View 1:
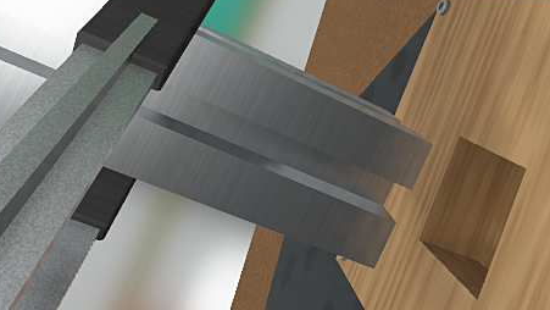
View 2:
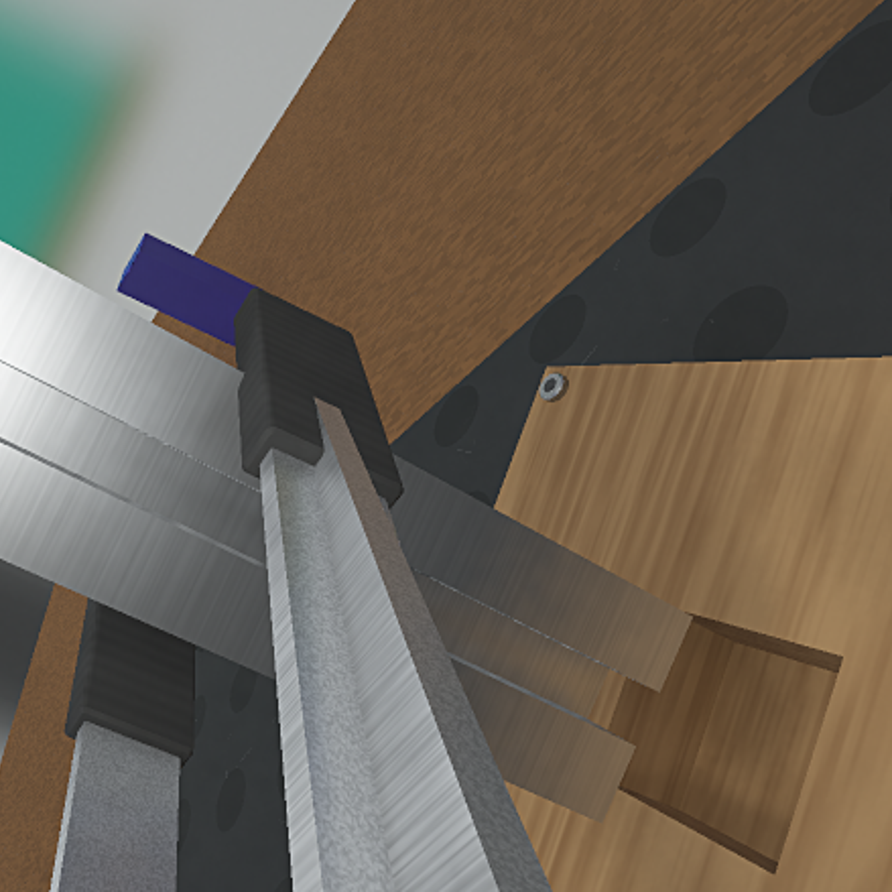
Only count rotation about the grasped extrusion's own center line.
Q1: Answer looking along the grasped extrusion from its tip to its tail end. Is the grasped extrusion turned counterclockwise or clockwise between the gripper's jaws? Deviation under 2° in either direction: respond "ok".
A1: Clockwise
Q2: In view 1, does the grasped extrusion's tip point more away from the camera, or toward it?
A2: Away
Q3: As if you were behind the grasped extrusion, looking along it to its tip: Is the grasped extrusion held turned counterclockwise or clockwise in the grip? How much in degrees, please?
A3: Counterclockwise, 31°
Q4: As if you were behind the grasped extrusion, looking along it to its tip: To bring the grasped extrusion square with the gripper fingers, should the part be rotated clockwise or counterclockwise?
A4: Clockwise
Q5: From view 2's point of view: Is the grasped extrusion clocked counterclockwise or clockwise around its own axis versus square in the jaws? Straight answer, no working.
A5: Counterclockwise
